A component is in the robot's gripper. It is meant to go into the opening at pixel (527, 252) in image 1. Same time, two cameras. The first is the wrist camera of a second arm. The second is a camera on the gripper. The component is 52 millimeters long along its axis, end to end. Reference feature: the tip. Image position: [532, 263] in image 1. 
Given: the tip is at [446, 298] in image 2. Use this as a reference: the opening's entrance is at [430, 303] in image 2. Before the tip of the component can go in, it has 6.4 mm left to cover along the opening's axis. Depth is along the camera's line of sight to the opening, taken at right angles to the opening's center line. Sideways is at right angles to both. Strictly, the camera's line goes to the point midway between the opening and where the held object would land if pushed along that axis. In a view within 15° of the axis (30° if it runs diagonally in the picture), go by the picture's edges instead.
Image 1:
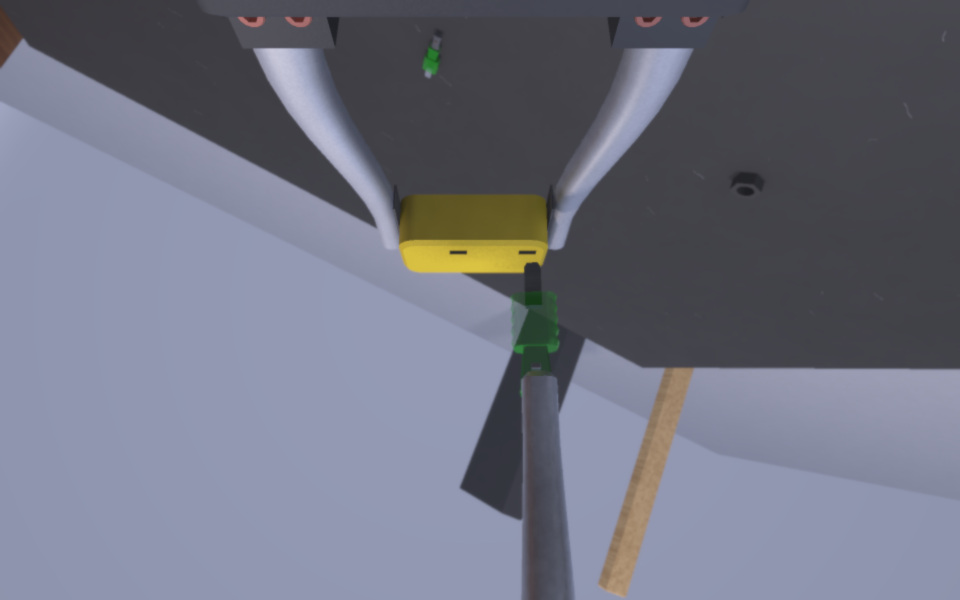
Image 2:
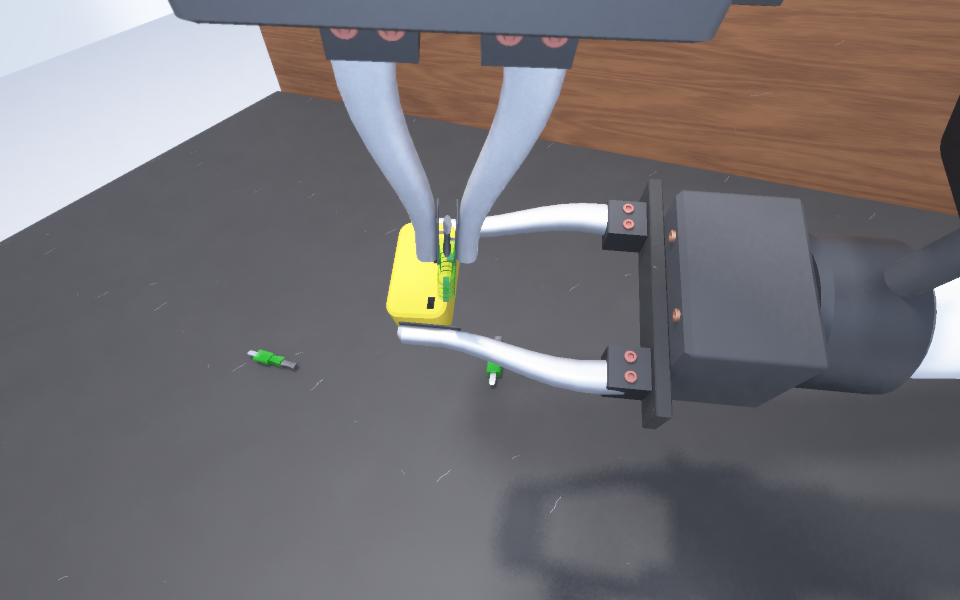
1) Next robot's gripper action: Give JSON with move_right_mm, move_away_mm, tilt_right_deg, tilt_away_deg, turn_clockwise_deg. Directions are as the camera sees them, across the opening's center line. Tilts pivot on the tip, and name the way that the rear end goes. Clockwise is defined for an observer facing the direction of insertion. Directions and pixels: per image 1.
{"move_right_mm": -1.3, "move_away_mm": 7.2, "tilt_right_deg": 0, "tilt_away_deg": 10, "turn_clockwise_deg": 6}
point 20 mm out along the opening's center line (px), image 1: [529, 317]
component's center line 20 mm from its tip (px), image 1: [534, 328]
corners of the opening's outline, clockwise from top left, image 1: [518, 250], [536, 250], [535, 254], [518, 254]
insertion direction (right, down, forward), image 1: [0.00, -0.96, 0.30]
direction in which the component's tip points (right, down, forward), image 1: [0.02, -0.89, 0.46]
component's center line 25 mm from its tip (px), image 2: [446, 267]
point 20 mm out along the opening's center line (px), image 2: [420, 280]
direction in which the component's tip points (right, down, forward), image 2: [-0.05, 0.42, 0.91]
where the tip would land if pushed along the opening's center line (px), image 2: [448, 304]
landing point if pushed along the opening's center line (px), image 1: [531, 242]

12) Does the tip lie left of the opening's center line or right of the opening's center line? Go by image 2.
right
